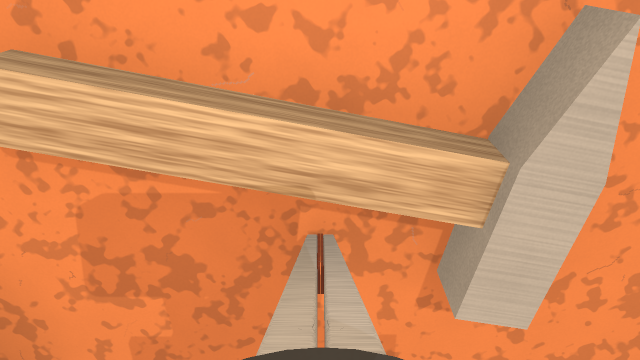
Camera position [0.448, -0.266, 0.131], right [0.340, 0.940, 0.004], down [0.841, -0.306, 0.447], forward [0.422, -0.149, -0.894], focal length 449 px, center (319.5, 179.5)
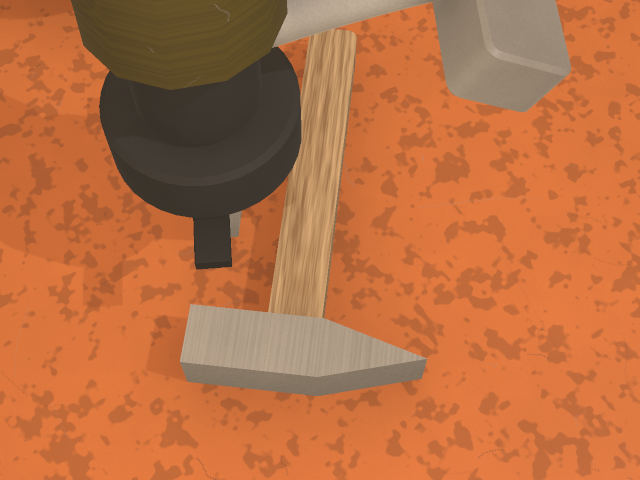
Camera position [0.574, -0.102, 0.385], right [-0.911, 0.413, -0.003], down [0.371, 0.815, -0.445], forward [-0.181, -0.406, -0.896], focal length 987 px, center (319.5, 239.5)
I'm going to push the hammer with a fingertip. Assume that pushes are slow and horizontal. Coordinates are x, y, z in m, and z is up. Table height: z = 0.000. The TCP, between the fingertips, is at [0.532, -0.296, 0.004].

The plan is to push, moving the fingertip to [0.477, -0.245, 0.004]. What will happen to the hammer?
It slides, and turns clockwise by about 55° (seen from above).
